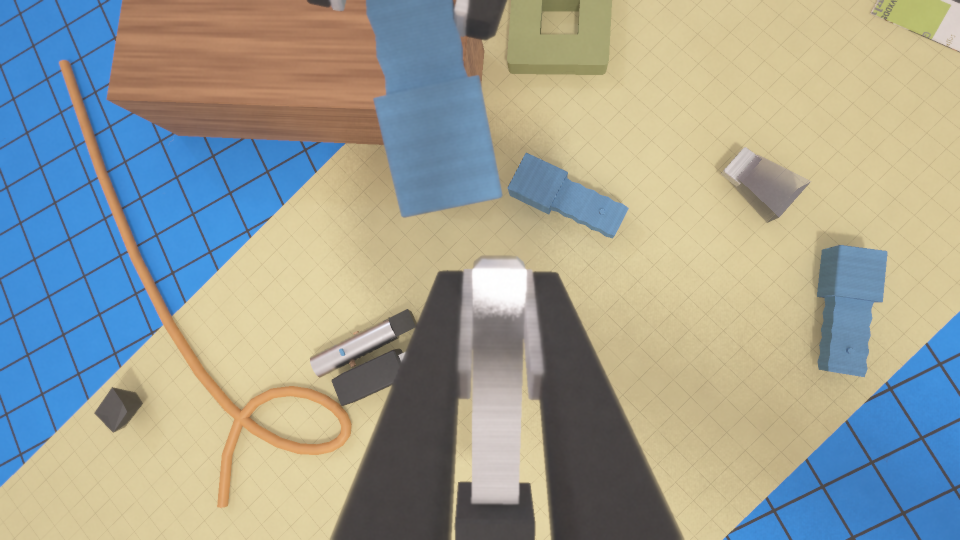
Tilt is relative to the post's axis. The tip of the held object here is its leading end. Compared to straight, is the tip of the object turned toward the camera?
Yes
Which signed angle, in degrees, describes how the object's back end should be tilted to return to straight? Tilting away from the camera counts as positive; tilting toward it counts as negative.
-2°
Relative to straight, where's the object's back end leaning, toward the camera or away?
It's leaning away from the camera.
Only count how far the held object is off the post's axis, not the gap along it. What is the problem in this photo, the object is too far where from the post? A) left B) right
A
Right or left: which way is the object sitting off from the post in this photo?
left
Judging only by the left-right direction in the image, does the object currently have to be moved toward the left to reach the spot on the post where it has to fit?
No
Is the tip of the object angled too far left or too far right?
Too far right
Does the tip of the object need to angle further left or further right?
Further left
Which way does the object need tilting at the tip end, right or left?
Left
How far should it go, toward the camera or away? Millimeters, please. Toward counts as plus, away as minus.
+2.6 mm
